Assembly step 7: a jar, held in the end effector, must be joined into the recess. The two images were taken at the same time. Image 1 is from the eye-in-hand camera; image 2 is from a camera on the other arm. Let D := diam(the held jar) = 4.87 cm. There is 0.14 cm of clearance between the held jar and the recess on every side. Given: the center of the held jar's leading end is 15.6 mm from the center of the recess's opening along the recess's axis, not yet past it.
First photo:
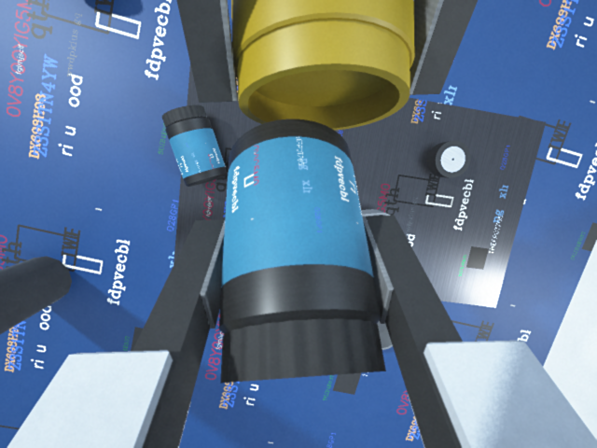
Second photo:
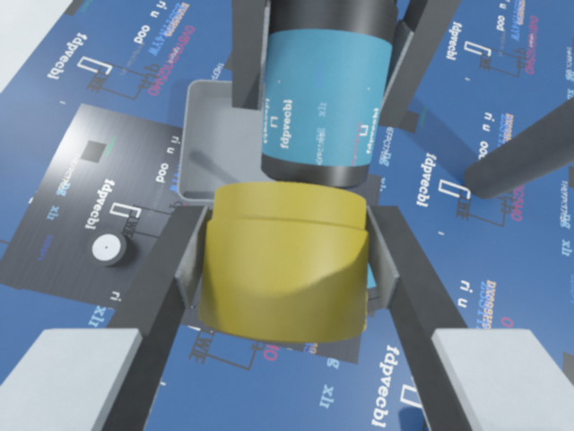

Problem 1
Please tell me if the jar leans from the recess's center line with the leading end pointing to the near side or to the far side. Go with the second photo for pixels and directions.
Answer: far side

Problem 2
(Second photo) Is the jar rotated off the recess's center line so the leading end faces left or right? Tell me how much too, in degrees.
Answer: left, 2°

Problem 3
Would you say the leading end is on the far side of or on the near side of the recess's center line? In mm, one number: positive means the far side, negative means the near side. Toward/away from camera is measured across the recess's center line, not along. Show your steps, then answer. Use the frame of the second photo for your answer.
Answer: The second photo: leading end at (312, 176), recess at (290, 200)
The first photo: leading end at (290, 161), recess at (322, 107)
Let g be the gap along the axis, d the offset away from the second photo's camera, and s the offset to the right in the second photo
s ≈ 8.9 mm
In the second photo it looks 11.9 mm out along the axis: 0.98 g - 0.18 d + 0.01 s = 11.9
In the first photo it looks 20.1 mm out along the axis: 0.94 g + 0.34 d - 0.09 s = 20.1
Solving: g = 15.5 mm, d = 18.7 mm
=> +18.7

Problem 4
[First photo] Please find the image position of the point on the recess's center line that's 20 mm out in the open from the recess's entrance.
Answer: (323, 164)

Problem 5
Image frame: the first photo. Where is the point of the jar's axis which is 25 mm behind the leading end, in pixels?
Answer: (293, 214)

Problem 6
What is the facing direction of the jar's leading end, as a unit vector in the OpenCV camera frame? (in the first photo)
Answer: [-0.06, -0.89, 0.46]

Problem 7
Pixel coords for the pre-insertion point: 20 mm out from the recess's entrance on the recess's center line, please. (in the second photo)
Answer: (293, 151)

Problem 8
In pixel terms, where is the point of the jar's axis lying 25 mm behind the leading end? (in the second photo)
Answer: (319, 119)

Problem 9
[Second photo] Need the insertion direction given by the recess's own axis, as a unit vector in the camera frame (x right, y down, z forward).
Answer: [-0.07, 0.99, -0.13]

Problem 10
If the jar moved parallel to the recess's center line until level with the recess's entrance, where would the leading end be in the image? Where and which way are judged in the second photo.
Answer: (310, 209)

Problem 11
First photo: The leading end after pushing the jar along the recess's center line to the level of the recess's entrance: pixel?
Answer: (289, 123)
